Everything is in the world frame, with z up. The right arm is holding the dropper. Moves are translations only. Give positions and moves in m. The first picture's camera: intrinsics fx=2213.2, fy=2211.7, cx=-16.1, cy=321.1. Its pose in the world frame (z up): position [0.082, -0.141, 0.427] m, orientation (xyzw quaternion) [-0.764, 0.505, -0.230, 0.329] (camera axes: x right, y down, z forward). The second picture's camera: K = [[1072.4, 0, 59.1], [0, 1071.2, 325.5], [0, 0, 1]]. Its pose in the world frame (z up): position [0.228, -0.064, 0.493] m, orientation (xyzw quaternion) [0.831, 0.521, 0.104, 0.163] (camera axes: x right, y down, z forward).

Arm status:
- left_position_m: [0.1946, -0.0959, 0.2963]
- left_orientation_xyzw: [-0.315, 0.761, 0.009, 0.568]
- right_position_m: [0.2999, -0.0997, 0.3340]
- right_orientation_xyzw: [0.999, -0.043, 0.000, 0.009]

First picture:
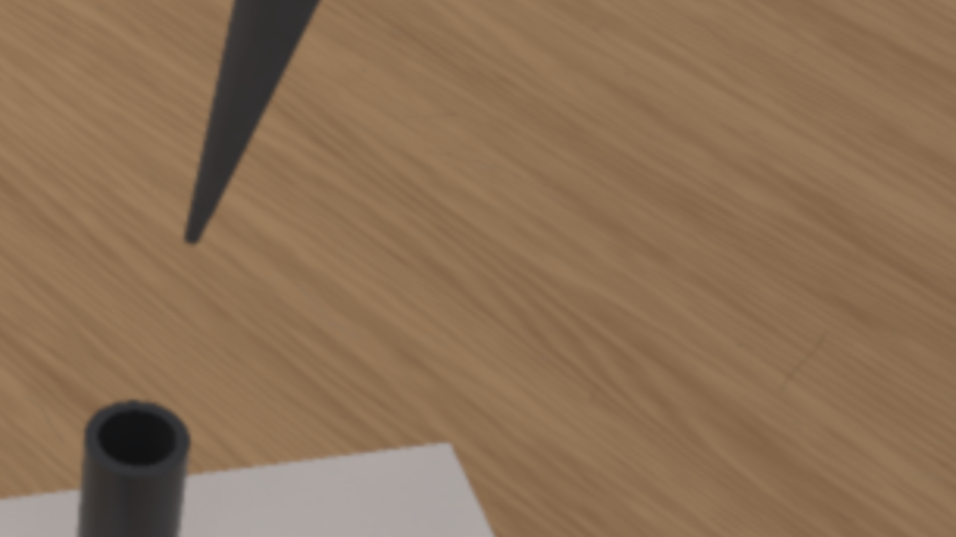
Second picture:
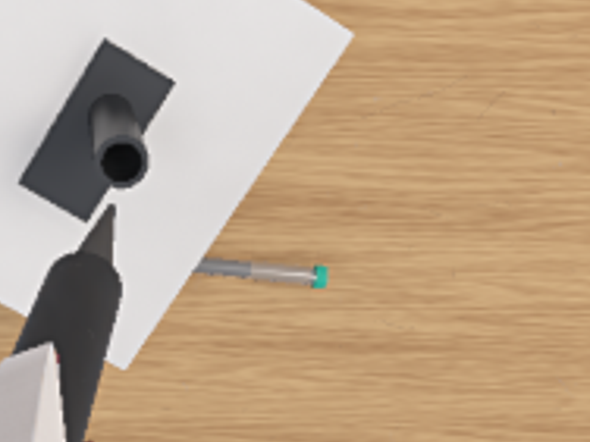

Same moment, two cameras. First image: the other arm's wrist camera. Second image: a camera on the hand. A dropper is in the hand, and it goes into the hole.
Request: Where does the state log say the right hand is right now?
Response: [0.2999, -0.0997, 0.3340]
